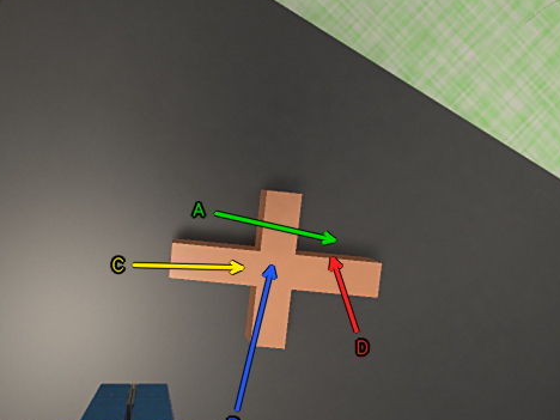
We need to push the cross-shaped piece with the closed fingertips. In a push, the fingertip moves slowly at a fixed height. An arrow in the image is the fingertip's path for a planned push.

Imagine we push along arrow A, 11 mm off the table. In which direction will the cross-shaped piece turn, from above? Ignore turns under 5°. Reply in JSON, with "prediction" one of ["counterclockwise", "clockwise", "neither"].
{"prediction": "clockwise"}
